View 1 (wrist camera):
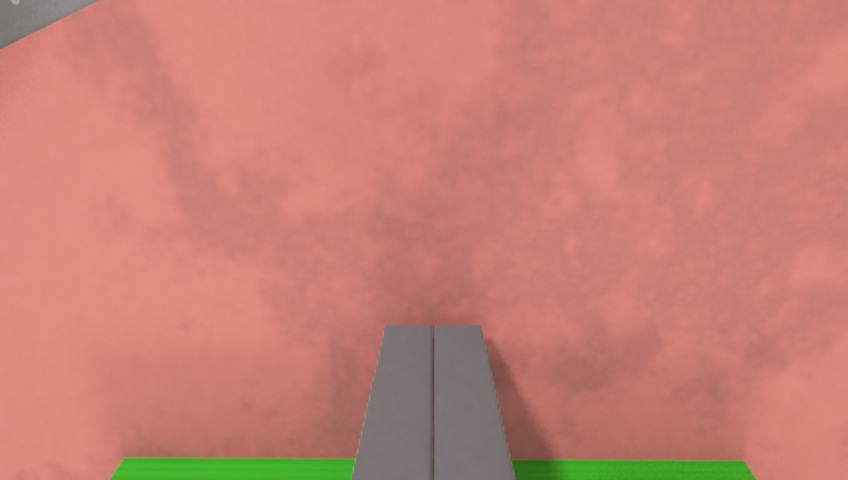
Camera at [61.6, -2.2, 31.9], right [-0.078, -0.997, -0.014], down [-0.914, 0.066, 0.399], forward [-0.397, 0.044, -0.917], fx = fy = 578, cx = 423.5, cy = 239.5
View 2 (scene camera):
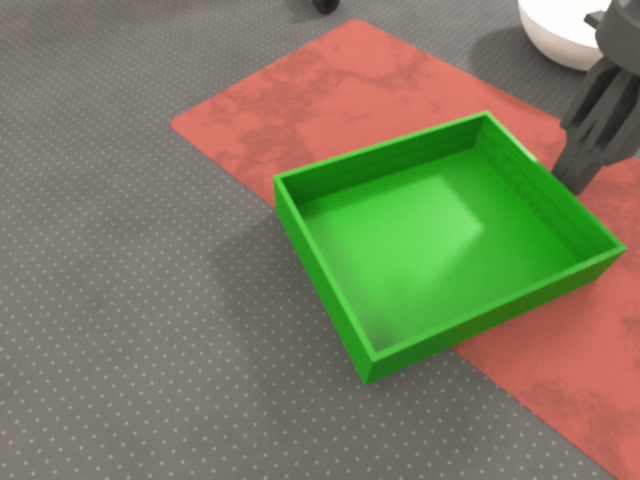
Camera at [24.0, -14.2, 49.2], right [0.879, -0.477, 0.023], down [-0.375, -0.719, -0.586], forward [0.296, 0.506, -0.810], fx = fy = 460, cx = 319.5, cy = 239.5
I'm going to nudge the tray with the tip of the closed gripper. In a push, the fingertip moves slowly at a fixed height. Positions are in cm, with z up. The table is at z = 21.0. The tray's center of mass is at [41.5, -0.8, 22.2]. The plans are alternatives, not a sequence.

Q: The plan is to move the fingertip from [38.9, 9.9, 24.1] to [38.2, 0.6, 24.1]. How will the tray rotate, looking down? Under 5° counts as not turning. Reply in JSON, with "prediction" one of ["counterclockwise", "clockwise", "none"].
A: {"prediction": "counterclockwise"}

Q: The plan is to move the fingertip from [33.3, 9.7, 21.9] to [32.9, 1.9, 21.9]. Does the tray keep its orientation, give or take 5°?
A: No.

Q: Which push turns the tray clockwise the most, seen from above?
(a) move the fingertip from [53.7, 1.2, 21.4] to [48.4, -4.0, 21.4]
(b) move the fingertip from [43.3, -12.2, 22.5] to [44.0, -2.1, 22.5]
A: (a)

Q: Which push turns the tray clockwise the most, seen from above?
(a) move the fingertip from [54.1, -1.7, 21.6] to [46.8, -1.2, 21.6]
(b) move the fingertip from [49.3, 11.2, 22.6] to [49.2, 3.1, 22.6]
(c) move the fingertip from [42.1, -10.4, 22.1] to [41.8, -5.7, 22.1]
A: (b)

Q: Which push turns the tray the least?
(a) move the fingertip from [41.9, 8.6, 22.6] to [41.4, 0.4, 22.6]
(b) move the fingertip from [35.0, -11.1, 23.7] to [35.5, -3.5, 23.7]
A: (a)
